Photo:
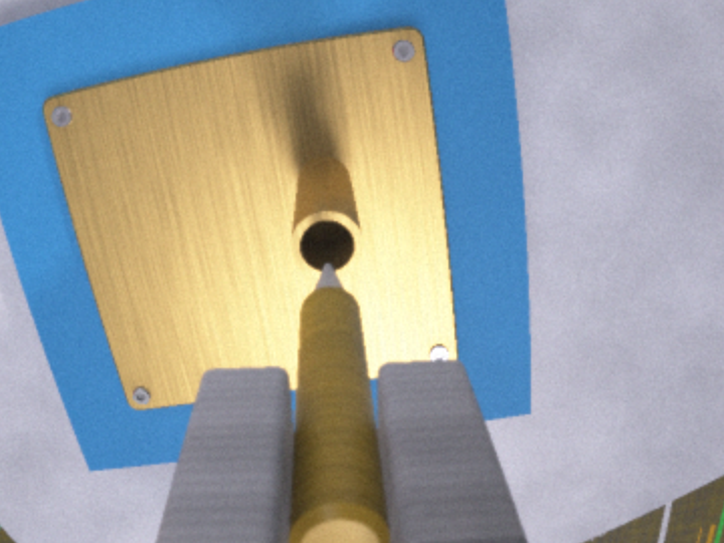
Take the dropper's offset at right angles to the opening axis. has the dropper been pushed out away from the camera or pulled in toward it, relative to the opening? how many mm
pushed out away from the camera, 1 mm
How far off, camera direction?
1 mm too far from the camera.
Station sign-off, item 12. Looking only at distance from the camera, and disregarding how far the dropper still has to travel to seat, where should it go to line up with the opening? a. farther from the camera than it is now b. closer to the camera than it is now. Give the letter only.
b
